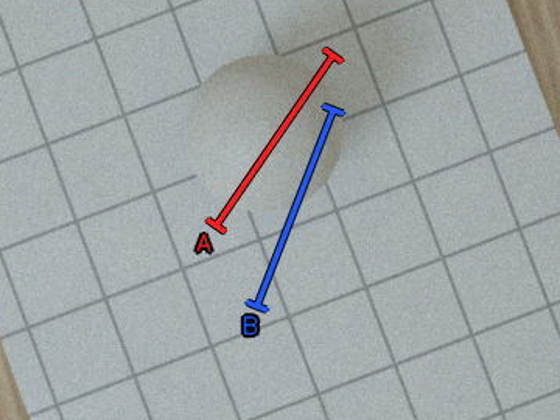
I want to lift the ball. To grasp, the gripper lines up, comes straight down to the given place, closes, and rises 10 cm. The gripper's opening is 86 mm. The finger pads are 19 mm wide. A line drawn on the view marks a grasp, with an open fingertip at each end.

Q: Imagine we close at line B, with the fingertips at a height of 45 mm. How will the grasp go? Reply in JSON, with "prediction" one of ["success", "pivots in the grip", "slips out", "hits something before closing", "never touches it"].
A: {"prediction": "hits something before closing"}
